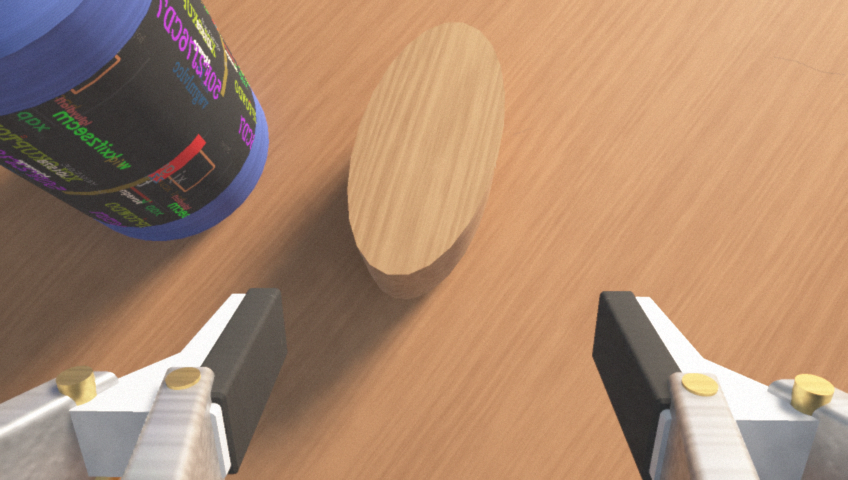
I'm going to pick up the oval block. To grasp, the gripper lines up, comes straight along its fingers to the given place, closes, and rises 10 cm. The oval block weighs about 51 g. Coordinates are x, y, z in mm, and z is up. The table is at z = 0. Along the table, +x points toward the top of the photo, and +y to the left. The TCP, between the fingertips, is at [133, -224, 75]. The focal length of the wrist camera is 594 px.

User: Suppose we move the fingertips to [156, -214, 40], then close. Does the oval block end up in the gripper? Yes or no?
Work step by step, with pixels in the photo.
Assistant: Open fingertips: [287, 252] and [513, 254]
Their height above the table: 40 mm
Way in: clear.
Between the pads: nothing. They close 3 mm short of it.
Answer: No

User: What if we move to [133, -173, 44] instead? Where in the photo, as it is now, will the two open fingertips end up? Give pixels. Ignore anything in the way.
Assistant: [106, 342] and [346, 345]

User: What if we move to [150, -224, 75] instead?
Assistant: [290, 237] and [587, 239]

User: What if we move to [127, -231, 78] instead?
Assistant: [319, 354] and [644, 358]

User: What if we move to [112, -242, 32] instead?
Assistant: [393, 435] and [631, 439]
